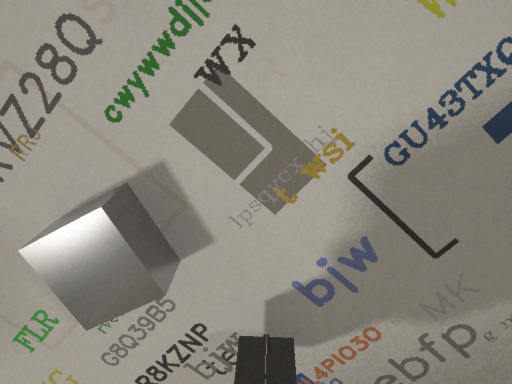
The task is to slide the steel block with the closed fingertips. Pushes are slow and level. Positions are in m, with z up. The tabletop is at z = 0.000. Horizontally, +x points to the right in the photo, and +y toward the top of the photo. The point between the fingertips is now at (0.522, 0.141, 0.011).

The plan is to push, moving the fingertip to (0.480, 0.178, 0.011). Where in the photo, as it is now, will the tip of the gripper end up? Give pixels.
(134, 263)

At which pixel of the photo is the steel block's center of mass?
(106, 256)

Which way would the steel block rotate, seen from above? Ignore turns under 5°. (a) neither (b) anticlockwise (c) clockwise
b
